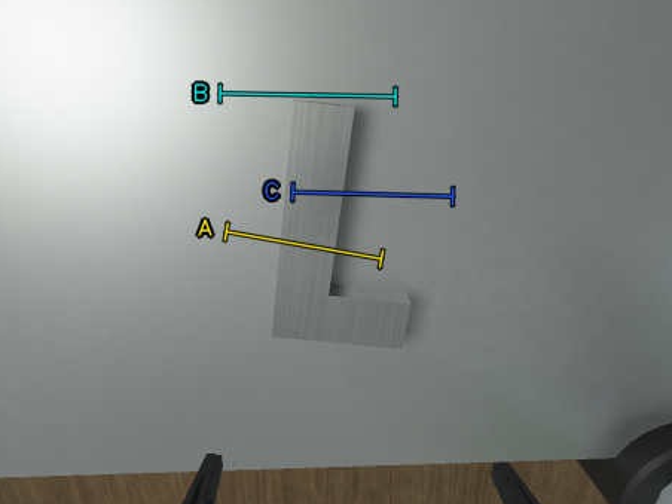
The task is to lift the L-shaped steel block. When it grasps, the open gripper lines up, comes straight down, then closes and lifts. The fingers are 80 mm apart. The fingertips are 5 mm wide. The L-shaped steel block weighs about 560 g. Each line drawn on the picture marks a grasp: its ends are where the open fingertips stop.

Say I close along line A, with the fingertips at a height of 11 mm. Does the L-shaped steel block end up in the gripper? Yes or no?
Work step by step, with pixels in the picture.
Open fingertips: (226, 231) and (381, 258)
Way in: clear.
The fingers overlap it by 5 mm from their tips.
Width at the pads: 27 mm
Once gripped, the pads press on it about 5° from head-on.
Weight: about 560 g
Center of mass: (324, 252), 11 mm horizontally from the middle of where it's gripped
The pads can hold that.
Answer: Yes
